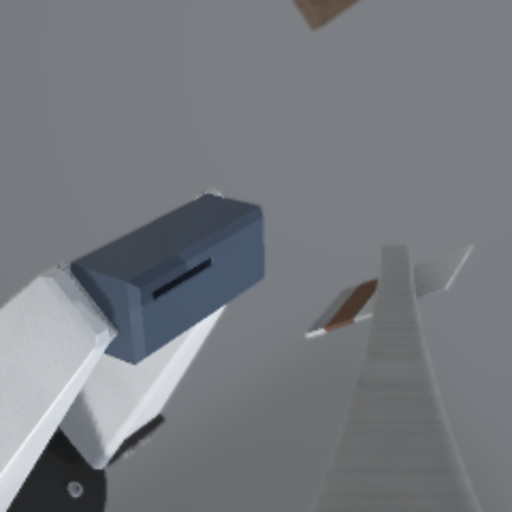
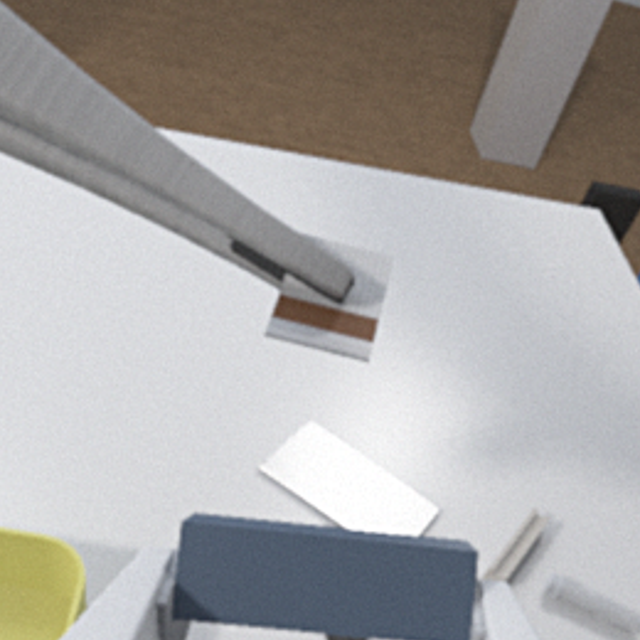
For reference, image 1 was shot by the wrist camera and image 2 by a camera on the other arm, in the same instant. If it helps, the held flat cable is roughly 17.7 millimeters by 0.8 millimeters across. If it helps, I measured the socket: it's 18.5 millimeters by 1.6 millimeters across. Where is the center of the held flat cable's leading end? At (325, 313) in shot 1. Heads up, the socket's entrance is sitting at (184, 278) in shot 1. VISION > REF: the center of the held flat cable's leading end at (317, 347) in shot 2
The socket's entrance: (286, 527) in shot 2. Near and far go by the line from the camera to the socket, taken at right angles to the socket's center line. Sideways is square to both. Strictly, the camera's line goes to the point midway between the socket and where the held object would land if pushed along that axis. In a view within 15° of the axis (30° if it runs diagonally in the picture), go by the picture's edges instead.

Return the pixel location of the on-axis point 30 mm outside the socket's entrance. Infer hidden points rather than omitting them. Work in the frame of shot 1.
(319, 317)
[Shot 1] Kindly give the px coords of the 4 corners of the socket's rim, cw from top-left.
(153, 292), (212, 257), (212, 265), (154, 300)
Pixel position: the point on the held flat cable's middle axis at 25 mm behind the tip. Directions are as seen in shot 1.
(446, 271)
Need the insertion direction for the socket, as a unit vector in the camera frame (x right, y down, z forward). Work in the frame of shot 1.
[-0.90, -0.12, 0.42]
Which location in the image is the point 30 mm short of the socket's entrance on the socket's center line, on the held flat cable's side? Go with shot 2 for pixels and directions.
(305, 347)
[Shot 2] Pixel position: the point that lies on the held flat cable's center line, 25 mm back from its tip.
(344, 254)
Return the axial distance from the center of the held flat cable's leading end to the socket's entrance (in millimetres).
30.1 mm
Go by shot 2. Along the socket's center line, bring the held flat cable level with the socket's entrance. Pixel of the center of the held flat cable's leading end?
(298, 529)
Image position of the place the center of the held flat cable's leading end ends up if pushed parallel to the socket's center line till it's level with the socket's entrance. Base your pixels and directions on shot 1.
(190, 275)
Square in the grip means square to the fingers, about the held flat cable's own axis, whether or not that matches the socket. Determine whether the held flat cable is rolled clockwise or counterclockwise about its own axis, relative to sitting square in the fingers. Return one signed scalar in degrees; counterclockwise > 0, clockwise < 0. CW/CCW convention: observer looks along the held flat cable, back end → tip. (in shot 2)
1
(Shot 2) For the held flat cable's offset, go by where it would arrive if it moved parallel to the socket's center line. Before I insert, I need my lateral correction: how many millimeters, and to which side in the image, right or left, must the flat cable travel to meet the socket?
2.0 mm, left
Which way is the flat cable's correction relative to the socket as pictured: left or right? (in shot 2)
Left
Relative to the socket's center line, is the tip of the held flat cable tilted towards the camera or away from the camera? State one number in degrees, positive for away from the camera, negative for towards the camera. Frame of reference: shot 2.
-29
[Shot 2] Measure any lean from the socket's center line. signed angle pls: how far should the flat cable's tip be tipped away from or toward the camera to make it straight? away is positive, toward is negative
+29°
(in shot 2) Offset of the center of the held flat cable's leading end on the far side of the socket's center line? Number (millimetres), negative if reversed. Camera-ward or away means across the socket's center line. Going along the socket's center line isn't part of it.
-0.2
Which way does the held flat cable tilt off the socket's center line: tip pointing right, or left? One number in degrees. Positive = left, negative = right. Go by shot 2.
8
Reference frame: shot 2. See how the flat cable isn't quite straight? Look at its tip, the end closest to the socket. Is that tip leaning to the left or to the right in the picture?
Left
